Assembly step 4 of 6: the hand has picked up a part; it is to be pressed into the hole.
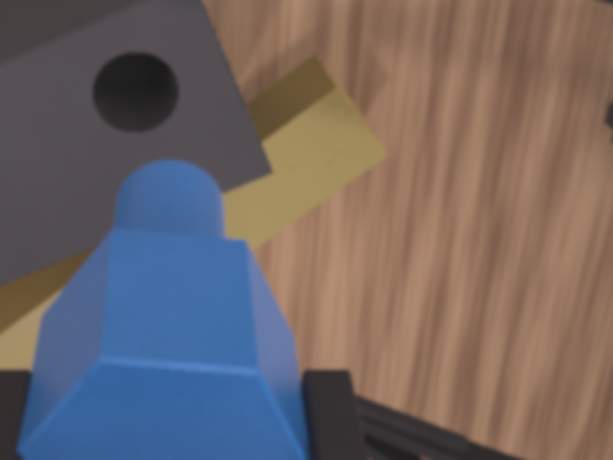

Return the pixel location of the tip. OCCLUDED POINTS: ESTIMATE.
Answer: (169, 200)
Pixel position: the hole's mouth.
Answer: (135, 93)
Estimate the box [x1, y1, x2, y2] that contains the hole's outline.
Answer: [92, 51, 179, 132]
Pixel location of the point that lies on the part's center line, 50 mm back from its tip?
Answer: (166, 432)
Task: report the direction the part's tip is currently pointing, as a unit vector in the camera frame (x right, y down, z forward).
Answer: [0.01, -0.52, 0.86]
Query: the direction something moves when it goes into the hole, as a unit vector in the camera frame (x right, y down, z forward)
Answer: [-0.09, -0.48, 0.87]
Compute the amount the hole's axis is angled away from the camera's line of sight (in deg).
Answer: 22.7°
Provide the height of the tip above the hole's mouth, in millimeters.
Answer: 43.0 mm
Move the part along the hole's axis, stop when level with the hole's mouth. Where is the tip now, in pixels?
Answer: (148, 92)
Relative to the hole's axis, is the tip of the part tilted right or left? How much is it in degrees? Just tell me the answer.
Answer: right, 6.2°
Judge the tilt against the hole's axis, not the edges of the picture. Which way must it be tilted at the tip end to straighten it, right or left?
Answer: left
